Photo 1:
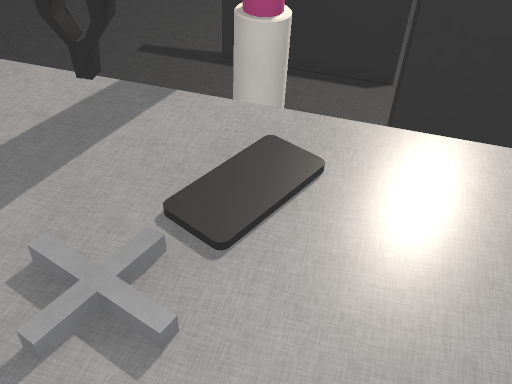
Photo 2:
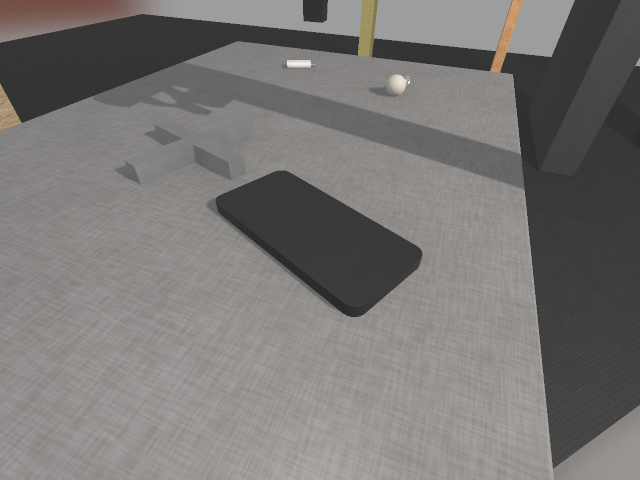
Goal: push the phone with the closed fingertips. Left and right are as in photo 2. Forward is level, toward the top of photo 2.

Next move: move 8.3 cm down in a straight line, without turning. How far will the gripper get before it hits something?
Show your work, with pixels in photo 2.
Path of the gripper's tip: (315, 20) to (314, 120)
Height above the table: 12.0 cm to 3.7 cm
Nothing is in the way.
Answer: All the way
